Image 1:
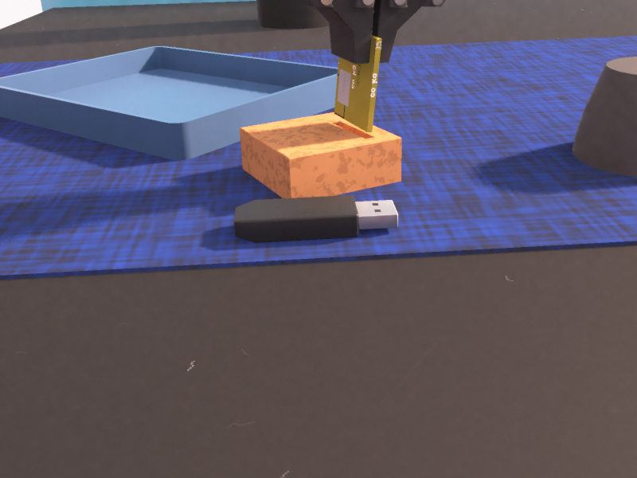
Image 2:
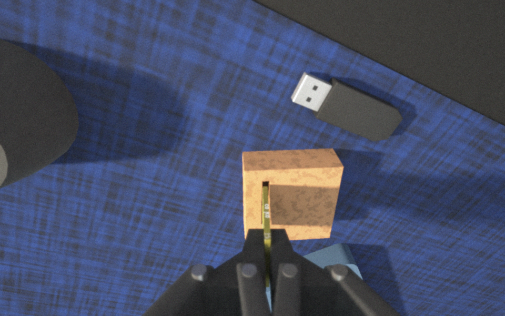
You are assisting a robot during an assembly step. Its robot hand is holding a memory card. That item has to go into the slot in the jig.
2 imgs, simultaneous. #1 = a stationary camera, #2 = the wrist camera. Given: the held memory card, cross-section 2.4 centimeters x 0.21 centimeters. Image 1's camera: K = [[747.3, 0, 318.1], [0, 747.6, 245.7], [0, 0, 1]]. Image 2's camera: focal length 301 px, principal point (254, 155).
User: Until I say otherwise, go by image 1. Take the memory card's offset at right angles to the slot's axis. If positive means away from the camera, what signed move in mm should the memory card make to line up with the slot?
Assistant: -1 mm
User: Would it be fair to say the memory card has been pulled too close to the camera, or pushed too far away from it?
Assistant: pushed
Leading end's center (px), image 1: (352, 122)
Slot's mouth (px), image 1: (351, 129)
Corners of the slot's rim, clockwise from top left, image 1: (331, 122), (339, 121), (373, 137), (365, 138)
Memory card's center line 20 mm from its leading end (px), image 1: (357, 67)
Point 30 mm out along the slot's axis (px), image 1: (350, 44)
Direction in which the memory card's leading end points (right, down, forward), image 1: [-0.07, 0.90, 0.43]
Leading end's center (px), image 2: (264, 208)
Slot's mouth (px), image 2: (265, 203)
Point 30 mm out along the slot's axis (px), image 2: (274, 257)
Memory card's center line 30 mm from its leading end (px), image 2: (266, 260)
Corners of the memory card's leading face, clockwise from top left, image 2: (262, 186), (267, 186), (266, 228), (262, 228)
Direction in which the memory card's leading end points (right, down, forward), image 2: [0.00, -0.48, 0.88]
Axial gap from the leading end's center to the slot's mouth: 2 mm
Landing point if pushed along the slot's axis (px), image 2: (264, 204)
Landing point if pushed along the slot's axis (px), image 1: (352, 128)
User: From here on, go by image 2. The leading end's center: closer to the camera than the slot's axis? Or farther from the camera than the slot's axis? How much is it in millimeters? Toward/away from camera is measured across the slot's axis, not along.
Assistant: Farther, 1 mm
